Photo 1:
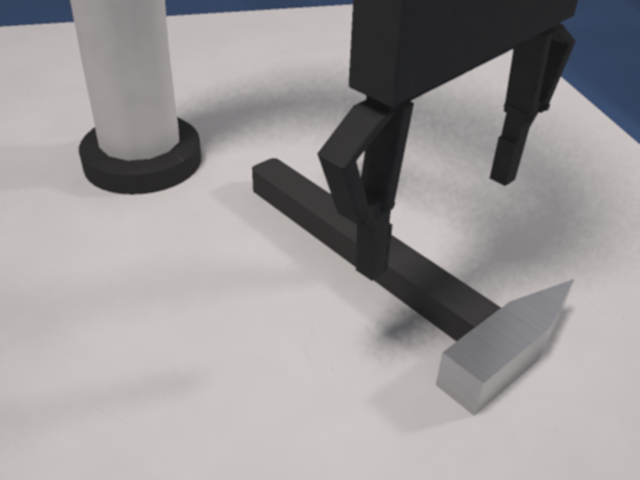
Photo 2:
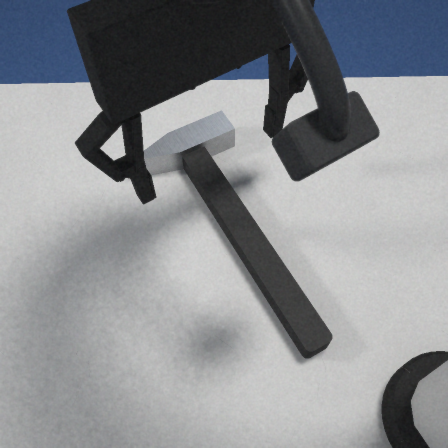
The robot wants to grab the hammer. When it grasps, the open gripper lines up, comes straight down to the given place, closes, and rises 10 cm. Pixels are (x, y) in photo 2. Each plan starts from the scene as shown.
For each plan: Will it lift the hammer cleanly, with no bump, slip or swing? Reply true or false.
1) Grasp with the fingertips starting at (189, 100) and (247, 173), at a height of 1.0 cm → true
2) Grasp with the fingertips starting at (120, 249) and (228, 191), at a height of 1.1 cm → false
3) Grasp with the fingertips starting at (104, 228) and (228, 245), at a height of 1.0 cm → false
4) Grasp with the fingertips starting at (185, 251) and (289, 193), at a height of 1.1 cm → false
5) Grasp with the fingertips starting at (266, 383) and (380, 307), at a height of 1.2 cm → false
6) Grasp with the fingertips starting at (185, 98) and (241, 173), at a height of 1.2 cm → true
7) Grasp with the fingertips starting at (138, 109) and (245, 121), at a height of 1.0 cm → false
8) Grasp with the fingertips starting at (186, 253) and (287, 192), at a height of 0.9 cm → false
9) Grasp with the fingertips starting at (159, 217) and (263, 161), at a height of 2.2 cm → false
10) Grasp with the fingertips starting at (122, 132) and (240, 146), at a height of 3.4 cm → false
